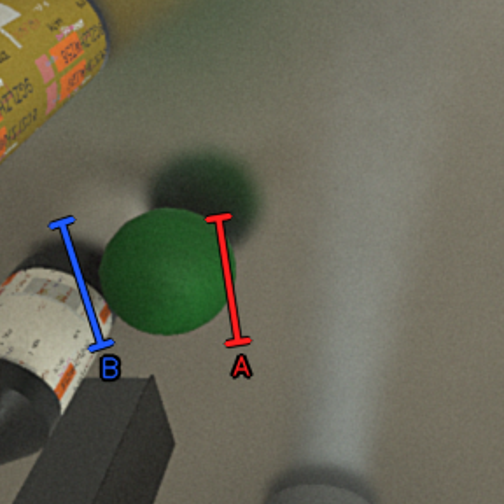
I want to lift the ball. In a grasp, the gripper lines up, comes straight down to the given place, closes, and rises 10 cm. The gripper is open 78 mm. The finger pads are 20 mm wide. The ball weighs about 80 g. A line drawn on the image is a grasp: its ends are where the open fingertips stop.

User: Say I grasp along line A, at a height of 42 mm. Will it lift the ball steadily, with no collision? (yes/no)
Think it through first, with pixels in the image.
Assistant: Open fingertips: (237, 342) and (218, 217)
Way in: clear.
The fingers overlap it by 12 mm from their tips.
They meet a corner or a slope.
That's too steep for friction to hold.
Answer: no
